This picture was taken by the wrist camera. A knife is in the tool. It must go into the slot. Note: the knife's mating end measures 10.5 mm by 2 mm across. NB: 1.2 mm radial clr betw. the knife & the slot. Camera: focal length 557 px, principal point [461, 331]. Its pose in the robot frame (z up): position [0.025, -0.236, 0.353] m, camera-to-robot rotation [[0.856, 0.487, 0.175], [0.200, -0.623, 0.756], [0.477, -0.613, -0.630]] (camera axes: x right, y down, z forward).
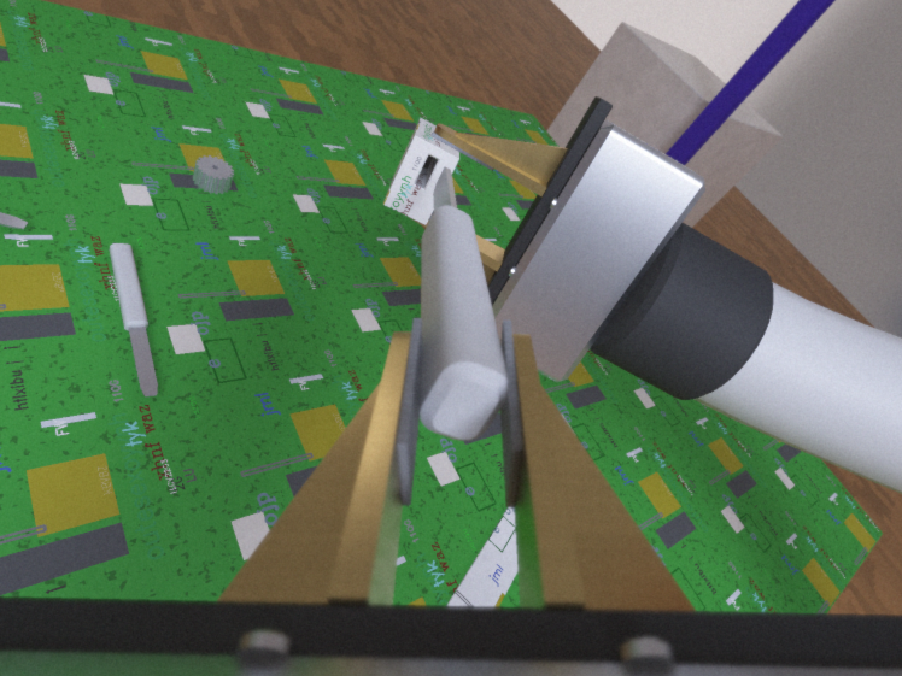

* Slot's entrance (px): [426, 172]
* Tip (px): [441, 175]
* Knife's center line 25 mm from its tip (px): [443, 195]
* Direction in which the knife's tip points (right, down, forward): [-0.06, -0.50, 0.86]
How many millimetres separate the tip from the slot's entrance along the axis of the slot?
Hard to tell when looking along the axis: about 10 to 34 mm. A look from the side would help.
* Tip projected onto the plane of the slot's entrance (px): [441, 165]
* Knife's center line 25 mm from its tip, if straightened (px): [440, 194]
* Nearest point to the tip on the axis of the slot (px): [424, 183]
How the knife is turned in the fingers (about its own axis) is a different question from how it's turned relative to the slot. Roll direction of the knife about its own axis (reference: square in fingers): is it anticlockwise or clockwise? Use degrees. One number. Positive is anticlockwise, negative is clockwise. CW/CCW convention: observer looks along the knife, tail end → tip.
-25.9
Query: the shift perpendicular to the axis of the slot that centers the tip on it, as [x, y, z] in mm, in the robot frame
[-4.0, -1.8, -5.2]
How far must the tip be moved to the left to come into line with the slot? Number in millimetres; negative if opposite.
6.2
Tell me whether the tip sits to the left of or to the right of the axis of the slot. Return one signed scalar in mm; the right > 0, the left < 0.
6.2
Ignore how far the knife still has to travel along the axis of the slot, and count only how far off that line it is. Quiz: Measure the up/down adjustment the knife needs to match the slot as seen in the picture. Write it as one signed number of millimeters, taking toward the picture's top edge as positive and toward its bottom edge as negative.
-2.6 mm
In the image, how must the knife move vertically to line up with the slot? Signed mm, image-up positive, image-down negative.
-2.6 mm
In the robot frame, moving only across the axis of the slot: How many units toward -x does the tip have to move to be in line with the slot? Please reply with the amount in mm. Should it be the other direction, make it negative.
4.0
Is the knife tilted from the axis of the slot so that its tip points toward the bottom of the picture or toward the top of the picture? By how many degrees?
1.0 degrees up
